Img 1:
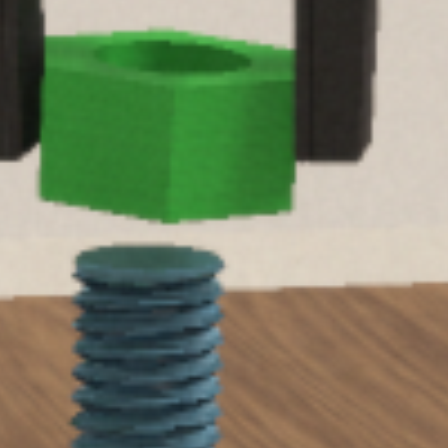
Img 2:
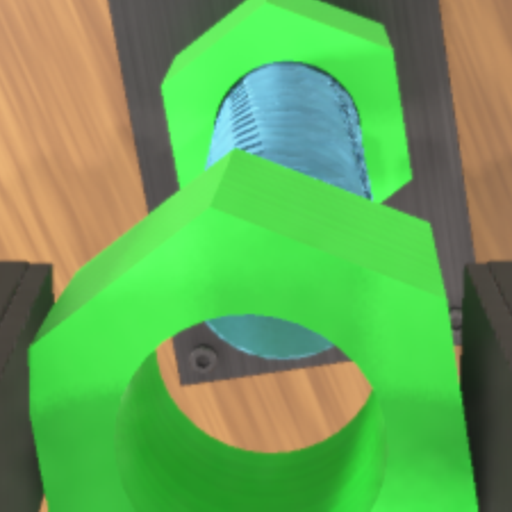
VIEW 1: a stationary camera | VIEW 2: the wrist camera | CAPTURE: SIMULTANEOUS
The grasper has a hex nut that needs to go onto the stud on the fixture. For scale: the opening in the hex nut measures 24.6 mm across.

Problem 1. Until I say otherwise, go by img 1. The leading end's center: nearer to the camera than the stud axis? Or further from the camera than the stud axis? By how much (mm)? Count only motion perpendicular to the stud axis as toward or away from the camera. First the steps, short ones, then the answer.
Img 1: leading end at (163, 189), stud at (148, 256)
Img 2: leading end at (267, 344), stud at (283, 270)
Let g be the gap along the axis, d the offset away from img 1's camera, and s the offset to the right in img 1
s ≈ 2.1 mm
In img 1 it looks 10.3 mm out along the axis: 0.98 g + 0.18 d = 10.3
In img 2 it looks 7.8 mm out along the axis: 0.42 g + 0.9 d + 0.15 s = 7.8
Solving: g = 9.8 mm, d = 3.7 mm
So: 3.7 mm further
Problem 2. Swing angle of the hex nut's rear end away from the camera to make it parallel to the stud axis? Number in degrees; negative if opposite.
4
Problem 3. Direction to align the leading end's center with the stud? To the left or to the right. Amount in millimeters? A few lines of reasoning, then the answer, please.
Leading end at (163, 189), stud at (148, 256)
Gap along the axis ≈ 9.7 mm
Pushed straight on, it lands at (162, 252)
Its miss has a component of 13.3 px to the right
Scale that way ≈ 6.5 px/mm
Offset = 13.3 / 6.5 = 2.0 mm
So: 2.0 mm left
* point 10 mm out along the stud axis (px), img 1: (150, 191)
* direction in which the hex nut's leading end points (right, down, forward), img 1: [-0.05, 0.93, 0.37]
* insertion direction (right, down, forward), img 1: [-0.01, 0.95, 0.31]
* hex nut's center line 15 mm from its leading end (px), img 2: (255, 415)
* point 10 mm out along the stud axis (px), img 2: (281, 310)
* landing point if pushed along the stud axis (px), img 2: (270, 303)
